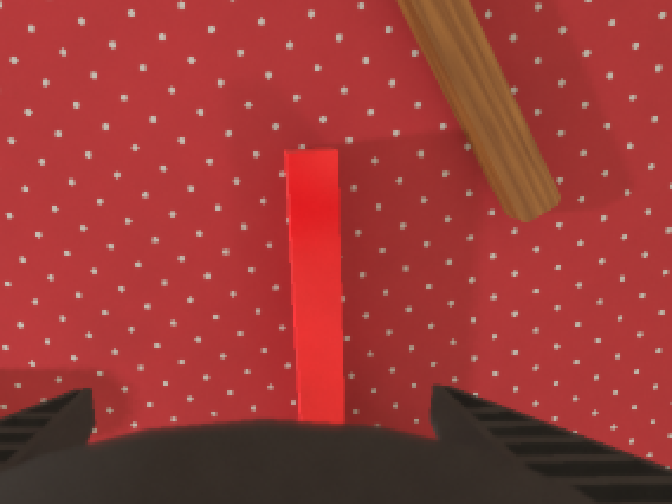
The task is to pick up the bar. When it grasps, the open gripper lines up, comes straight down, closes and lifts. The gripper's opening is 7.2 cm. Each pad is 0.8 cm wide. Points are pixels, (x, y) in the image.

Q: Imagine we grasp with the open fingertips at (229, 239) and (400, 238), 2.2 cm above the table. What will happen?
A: It's held firmly, and lifts cleanly.
